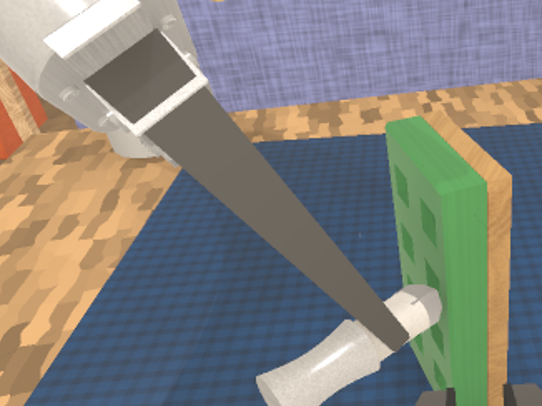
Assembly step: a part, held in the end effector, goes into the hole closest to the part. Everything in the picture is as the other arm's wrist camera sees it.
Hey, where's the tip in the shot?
(433, 295)
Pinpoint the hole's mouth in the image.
(433, 283)
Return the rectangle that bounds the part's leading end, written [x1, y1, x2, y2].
[424, 284, 442, 307]
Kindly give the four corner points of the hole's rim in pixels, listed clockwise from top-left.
(424, 257), (439, 279), (441, 308), (427, 286)
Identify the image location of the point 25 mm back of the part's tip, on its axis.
(378, 333)
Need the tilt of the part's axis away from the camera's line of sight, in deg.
63
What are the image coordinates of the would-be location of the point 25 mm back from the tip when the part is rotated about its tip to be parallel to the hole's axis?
(366, 317)
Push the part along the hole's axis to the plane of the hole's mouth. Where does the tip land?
(437, 294)
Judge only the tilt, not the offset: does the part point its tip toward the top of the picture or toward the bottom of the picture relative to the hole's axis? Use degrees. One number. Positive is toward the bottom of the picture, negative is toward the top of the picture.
-15
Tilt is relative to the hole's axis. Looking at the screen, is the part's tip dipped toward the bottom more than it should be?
No
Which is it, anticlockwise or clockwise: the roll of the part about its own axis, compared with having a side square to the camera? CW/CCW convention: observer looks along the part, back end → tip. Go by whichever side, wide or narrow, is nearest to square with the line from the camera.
clockwise
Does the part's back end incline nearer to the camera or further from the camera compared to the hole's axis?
nearer
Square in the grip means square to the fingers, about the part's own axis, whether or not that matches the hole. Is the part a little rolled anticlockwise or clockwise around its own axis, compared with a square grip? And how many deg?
20° clockwise
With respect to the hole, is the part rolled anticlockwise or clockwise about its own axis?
anticlockwise
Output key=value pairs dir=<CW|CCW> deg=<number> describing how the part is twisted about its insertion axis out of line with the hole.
dir=CCW deg=16
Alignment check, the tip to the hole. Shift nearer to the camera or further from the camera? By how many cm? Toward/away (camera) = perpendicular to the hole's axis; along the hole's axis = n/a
Can't tell exactly from this view: somewhere between 0.0 cm and 1.0 cm further. A closer look or another angle would help.
